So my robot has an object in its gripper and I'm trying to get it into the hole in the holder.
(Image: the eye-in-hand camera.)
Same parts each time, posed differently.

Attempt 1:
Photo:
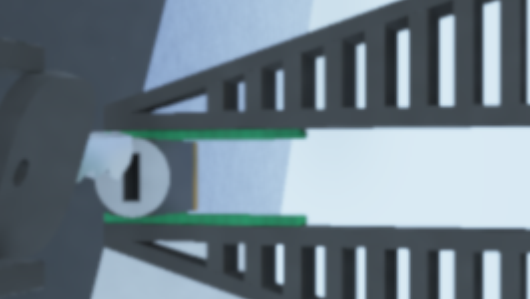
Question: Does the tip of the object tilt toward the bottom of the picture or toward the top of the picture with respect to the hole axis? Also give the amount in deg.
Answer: Up, 2.8°
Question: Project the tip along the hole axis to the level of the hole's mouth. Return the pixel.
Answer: [137, 155]
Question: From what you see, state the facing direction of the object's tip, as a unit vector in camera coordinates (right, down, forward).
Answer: [0.31, -0.05, 0.95]
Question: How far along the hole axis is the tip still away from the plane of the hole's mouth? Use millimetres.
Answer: 7 mm

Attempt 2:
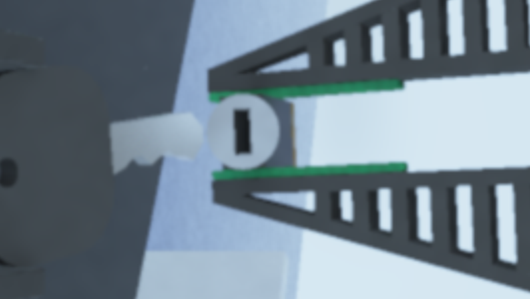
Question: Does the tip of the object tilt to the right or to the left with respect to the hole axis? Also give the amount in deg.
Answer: Right, 19.4°
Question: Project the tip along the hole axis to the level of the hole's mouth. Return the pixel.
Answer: [240, 139]
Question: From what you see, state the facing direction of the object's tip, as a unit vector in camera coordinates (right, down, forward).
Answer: [0.62, -0.14, 0.78]
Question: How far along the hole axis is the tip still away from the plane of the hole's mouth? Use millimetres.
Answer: Can't tell exactly from nearly end-on: probably 9 to 30 mm. A look from the side would help.

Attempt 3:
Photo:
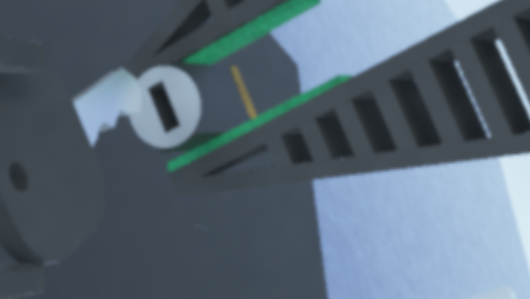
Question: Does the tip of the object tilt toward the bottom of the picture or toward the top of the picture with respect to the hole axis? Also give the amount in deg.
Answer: Up, 17.0°
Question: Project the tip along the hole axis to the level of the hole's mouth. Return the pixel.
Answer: [151, 88]
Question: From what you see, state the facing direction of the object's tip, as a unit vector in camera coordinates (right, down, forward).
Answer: [0.35, -0.34, 0.88]
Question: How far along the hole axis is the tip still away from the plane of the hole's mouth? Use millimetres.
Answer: 6 mm

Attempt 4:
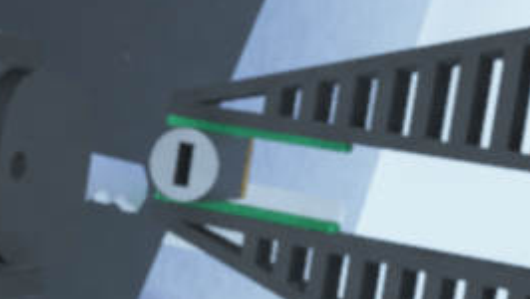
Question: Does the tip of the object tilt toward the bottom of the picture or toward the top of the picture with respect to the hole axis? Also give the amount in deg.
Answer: Down, 5.3°
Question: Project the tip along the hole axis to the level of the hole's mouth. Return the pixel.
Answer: [195, 187]
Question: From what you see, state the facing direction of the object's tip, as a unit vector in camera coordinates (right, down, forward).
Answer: [0.38, 0.09, 0.92]
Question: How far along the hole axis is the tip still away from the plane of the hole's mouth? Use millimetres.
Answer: 25 mm

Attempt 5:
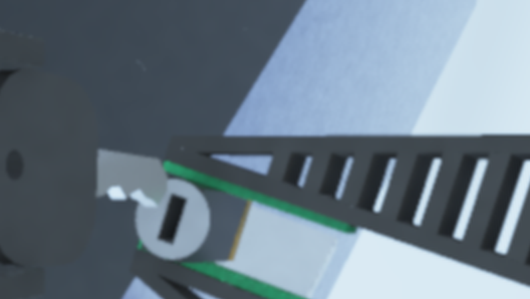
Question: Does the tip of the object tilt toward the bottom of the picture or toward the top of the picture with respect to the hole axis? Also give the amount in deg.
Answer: 0.0°
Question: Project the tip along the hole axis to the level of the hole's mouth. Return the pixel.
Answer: [181, 186]
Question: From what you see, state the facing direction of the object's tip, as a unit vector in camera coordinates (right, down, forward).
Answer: [0.46, 0.07, 0.88]
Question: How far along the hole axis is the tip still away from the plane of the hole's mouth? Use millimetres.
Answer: 9 mm

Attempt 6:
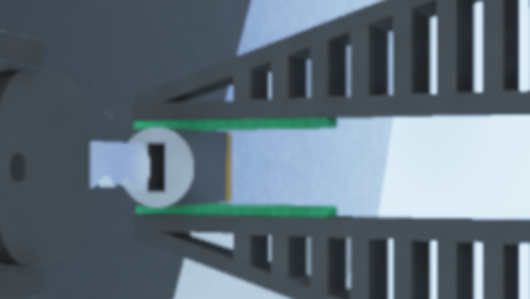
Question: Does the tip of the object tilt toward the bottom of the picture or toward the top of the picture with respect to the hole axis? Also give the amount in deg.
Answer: Down, 0.1°
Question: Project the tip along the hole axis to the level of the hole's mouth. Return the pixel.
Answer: [158, 167]
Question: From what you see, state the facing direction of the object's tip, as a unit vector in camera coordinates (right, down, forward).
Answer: [0.39, 0.00, 0.92]
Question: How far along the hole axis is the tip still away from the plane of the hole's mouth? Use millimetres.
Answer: 6 mm
